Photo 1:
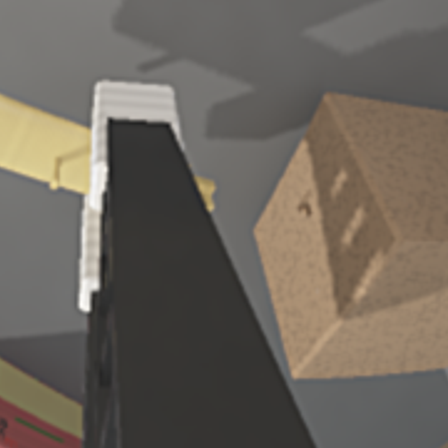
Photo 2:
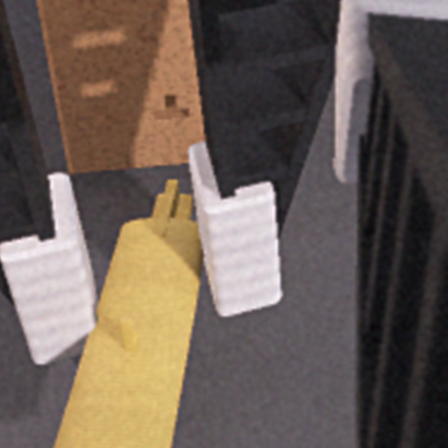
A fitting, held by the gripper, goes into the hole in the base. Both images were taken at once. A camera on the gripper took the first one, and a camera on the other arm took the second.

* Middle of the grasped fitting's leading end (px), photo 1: (209, 200)
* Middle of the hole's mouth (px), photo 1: (306, 206)
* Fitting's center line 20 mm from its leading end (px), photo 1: (92, 164)
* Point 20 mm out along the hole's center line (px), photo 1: (194, 192)
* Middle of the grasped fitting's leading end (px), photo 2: (174, 191)
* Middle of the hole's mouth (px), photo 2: (171, 107)
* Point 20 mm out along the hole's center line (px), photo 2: (173, 210)
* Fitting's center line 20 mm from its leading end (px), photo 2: (144, 317)
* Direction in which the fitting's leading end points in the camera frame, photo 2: [0.01, -0.59, 0.80]
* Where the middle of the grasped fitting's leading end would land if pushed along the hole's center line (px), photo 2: (172, 101)
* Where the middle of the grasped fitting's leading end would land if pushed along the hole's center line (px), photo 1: (307, 211)

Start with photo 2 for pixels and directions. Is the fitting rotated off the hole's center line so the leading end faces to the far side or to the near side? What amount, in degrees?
0.1° to the far side

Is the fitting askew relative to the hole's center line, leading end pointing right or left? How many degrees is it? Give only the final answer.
11.0° right

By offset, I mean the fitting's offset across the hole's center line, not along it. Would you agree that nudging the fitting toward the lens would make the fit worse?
Yes

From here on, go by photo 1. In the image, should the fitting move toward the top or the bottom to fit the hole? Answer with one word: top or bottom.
top

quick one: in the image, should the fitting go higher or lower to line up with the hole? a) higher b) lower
a

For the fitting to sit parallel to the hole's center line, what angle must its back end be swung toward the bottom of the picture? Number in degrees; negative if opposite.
7.6

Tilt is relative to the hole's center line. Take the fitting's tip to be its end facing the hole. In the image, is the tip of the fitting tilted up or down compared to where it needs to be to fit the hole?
down
